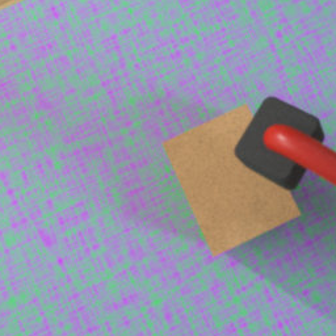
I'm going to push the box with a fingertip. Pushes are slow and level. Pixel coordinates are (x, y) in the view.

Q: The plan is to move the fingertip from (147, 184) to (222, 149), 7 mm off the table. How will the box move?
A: It slides, and turns clockwise by about 50° (seen from above).
